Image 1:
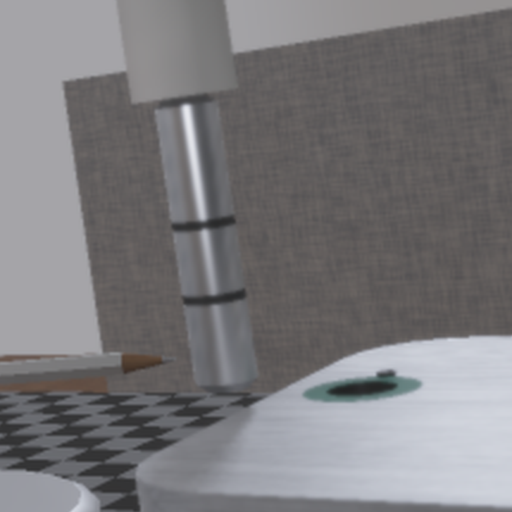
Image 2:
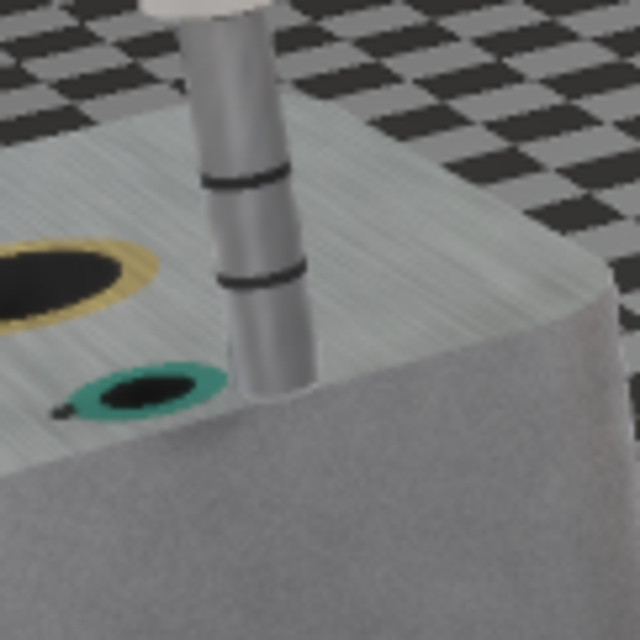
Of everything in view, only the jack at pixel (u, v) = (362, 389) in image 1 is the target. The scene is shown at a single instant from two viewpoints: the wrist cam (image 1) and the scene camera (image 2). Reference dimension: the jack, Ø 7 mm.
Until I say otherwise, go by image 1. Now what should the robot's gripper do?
Shift the held connector 13.0 mm to the right. Then slide it straight in.

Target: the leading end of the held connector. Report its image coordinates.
(227, 388)

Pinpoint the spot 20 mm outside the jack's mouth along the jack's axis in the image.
(332, 190)

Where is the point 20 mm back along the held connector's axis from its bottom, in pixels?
(198, 193)

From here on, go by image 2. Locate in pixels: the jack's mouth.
(147, 391)

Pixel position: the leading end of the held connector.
(280, 391)

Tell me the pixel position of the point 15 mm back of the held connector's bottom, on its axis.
(249, 196)

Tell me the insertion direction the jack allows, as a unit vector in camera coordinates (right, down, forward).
[0.08, 0.96, 0.27]

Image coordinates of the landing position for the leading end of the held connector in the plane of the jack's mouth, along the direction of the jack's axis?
(283, 411)

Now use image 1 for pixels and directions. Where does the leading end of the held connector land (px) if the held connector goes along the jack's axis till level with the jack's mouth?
(230, 403)

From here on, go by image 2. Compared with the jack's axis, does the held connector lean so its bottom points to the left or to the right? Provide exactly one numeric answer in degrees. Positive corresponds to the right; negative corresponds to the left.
0
